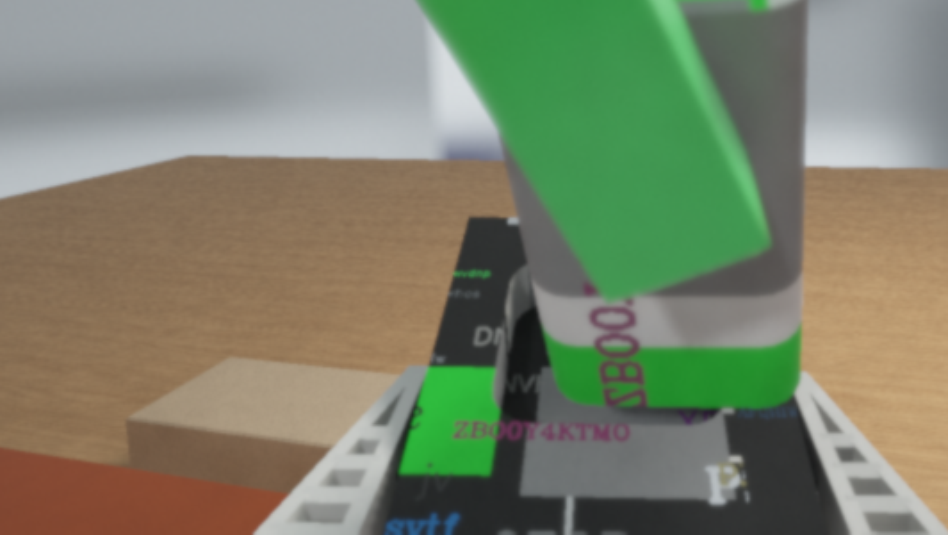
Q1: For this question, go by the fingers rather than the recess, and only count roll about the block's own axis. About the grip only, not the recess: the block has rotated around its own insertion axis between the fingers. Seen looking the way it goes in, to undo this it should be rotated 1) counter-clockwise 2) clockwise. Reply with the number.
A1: 1
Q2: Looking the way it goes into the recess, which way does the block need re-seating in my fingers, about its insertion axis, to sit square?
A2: Counterclockwise
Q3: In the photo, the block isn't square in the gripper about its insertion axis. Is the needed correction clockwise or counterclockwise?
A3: Counterclockwise
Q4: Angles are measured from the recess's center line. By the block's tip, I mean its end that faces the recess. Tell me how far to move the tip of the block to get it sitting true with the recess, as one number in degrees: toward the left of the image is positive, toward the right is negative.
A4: 7°
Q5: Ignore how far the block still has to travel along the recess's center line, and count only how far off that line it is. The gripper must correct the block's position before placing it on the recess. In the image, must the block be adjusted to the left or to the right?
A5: To the left
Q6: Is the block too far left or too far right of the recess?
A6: right
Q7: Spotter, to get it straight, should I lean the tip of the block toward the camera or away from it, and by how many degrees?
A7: Toward the camera, 4°
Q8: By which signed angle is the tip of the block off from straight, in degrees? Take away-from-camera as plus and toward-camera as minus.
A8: +4°
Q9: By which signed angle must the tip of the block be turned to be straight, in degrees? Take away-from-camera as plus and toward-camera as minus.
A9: -4°
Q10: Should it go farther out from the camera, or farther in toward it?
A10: Farther out from the camera, 4.2 mm.
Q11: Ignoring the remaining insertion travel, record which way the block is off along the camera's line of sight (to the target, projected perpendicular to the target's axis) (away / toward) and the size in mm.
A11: Toward, 4.2 mm
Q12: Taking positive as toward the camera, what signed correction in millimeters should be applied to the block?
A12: -4.2 mm
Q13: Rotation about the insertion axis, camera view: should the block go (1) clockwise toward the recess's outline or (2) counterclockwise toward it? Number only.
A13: 2
